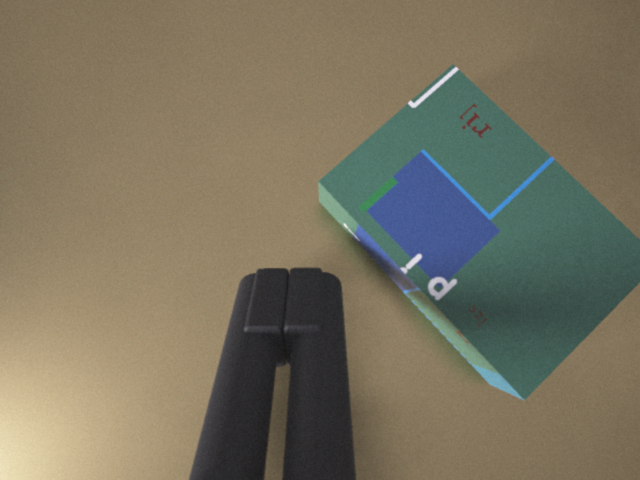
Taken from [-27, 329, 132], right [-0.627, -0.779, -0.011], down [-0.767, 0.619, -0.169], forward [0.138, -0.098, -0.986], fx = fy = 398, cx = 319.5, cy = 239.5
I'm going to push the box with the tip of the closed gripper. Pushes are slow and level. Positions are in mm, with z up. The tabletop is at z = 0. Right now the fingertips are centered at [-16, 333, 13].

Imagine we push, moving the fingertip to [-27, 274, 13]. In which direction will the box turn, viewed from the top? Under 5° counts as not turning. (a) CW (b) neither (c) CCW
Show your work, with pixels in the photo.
The push goes from [290, 286] to [463, 192].
In the photo, it goes mostly right.
The center of mass is at [471, 227].
The push's line passes above the center of mass.
Pushing right, above the center of mass, turns it clockwise.
Answer: a
